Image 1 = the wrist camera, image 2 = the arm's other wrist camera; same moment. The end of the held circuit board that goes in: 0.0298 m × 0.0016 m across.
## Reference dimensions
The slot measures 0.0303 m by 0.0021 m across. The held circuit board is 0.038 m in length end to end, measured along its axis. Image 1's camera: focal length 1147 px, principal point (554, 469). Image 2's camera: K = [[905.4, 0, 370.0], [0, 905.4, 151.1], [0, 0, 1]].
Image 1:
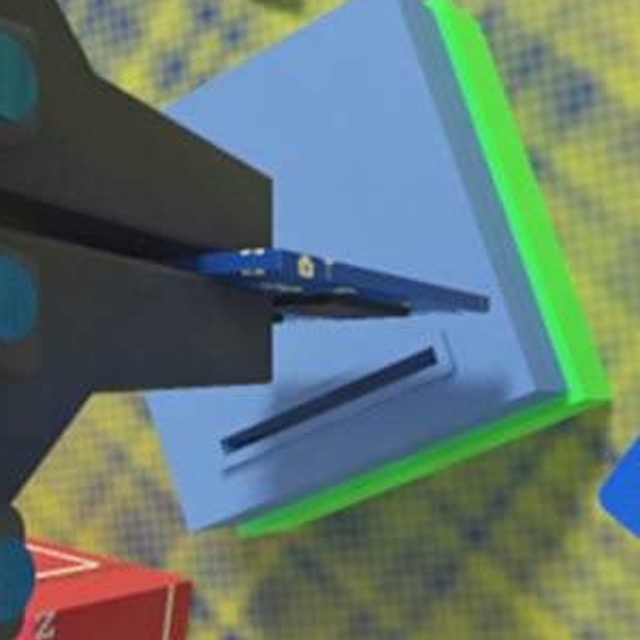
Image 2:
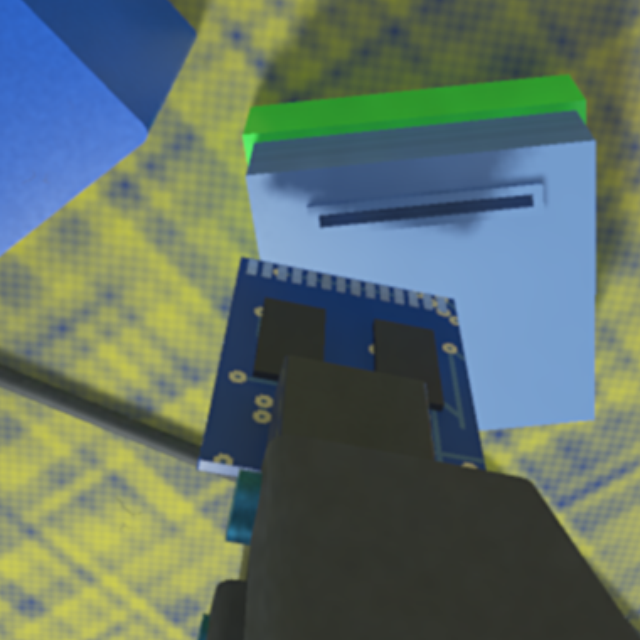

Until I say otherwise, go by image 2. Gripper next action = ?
Twist the held circuit board 20 degrees anticlockwise, as seen from its rear end. Move the held circuit board 11.5 mm to the right and 6.2 mm nearer to the camera. Then push it straight in.
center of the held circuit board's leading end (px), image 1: (360, 311)
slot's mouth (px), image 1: (324, 403)
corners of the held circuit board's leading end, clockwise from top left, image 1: (241, 310), (490, 297), (490, 312), (242, 325)
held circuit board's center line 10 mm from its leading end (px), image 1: (309, 303)
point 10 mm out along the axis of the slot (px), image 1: (274, 403)
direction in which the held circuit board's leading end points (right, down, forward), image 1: [0.34, -0.05, 0.94]
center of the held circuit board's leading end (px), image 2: (347, 282)
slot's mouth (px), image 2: (425, 211)
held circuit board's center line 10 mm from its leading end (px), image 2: (347, 325)
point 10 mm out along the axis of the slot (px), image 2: (431, 247)
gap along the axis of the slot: 7.1 mm
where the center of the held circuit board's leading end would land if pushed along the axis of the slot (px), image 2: (347, 255)
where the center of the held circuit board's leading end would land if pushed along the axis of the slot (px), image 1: (392, 316)
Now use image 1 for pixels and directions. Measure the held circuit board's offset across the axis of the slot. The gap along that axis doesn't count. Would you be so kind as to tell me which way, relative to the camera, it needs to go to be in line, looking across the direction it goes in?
Away from the camera
